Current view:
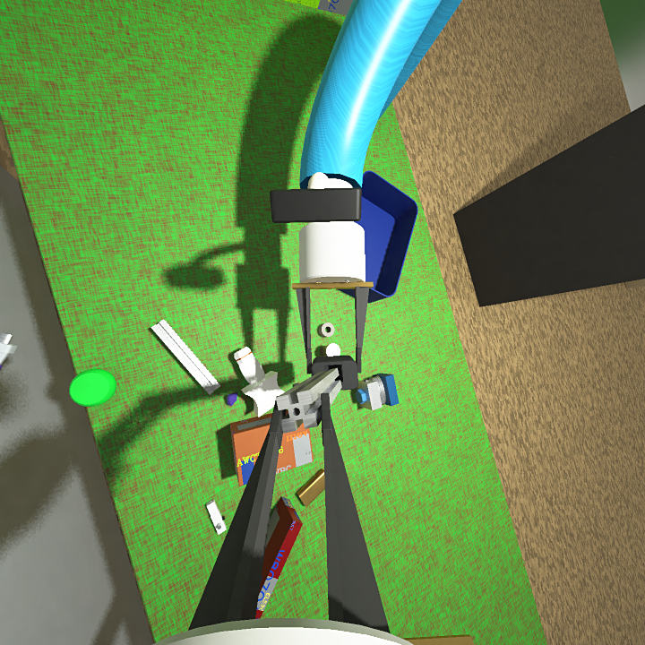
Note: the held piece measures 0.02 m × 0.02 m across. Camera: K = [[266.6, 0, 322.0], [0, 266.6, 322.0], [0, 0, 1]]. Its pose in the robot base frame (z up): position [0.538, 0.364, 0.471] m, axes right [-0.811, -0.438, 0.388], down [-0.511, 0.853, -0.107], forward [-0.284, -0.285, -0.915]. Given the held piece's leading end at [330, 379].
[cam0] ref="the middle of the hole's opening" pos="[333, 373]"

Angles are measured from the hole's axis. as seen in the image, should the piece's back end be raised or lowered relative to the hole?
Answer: it should be lowered.

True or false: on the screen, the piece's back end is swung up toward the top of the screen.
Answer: True

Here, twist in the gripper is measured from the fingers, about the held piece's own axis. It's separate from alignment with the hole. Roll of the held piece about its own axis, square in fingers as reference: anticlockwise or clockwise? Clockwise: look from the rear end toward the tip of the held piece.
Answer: anticlockwise

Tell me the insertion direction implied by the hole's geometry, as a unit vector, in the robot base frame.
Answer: [-0.29, -0.29, -0.91]

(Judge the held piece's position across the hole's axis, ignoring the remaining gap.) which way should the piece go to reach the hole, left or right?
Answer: right

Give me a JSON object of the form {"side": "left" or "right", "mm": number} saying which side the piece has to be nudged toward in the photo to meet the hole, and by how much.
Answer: {"side": "right", "mm": 4.8}

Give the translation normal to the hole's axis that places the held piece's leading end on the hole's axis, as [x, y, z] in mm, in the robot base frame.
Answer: [-4.0, -2.0, 1.9]

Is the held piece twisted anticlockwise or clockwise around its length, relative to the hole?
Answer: anticlockwise

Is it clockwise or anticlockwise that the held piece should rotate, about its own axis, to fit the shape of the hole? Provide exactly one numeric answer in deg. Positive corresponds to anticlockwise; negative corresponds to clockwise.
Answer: -11

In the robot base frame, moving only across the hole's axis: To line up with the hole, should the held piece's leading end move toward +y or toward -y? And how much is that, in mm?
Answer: -y, 2.0 mm

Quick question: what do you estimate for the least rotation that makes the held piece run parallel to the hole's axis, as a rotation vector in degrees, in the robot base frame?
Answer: [2, -10, 3]

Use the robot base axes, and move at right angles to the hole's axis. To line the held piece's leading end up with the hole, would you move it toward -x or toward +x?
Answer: -x

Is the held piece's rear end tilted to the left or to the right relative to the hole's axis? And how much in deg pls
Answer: left, 10°

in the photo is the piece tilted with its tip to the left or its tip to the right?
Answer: right
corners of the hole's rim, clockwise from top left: [324, 365], [342, 364], [343, 382], [325, 383]
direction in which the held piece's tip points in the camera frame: [0.17, 0.07, 0.98]
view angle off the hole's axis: 11°

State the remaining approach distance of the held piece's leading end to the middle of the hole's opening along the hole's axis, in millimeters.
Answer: Can't tell exactly from nearly end-on: roughly 11 to 43 mm. A side view would settle it.
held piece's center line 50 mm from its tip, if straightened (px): [331, 392]
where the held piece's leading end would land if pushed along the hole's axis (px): [329, 373]
